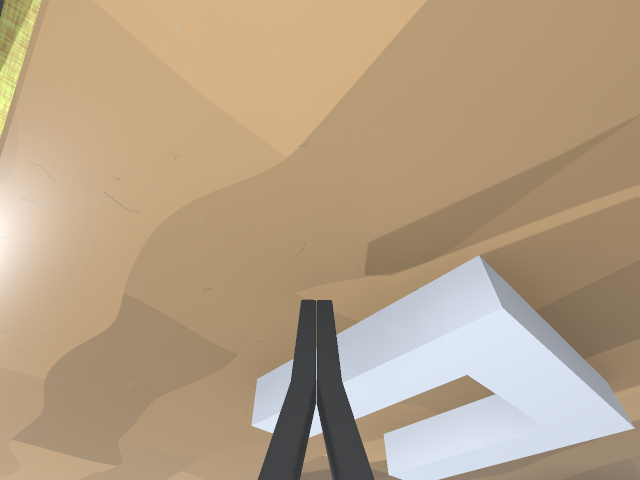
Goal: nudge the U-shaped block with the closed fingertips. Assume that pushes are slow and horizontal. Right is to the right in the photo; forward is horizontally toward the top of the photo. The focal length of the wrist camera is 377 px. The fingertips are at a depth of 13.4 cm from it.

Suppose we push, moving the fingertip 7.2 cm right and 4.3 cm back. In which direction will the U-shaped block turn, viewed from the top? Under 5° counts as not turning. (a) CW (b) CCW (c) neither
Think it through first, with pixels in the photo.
The push goes from (316, 314) to (484, 373).
In the photo, it goes mostly right.
The center of mass is at (458, 395). Projected to the push's height, it's at (459, 399).
The push's line passes above the center of mass.
Pushing right, above the center of mass, turns it clockwise.
Answer: a
